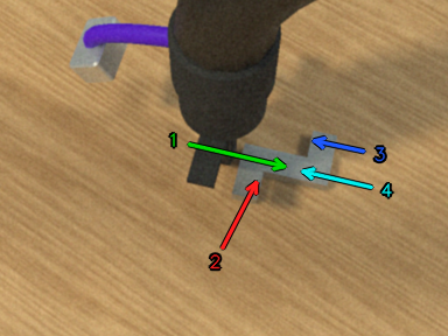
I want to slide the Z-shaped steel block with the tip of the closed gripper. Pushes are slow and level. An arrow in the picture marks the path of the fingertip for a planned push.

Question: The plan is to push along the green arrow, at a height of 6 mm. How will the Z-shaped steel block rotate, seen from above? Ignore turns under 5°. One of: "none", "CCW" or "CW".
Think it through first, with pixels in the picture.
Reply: The push goes from (189, 144) to (284, 166).
In the picture, it goes mostly right.
The center of mass is at (285, 167).
The push's line passes through the center of mass.
Pushing right, through the center of mass, slides it with almost no turn.
Answer: none
